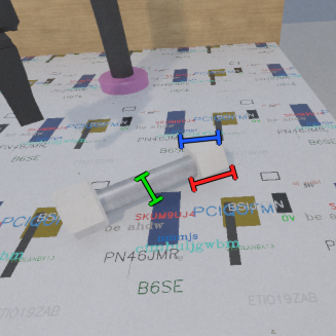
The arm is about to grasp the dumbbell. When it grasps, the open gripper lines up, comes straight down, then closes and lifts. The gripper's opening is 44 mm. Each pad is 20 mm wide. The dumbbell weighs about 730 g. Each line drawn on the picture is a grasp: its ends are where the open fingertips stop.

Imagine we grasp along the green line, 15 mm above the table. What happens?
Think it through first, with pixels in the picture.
Open fingertips: [141, 176] and [155, 201]
Way in: clear.
The fingers overlap it by 18 mm from their tips.
Width at the pads: 24 mm
Once gripped, the pads press on it head-on.
Weight: about 730 g
Center of mass: [149, 183], 2 mm horizontally from the middle of where it's gripped
The pads can hold that.
Answer: It's held firmly, and lifts cleanly.
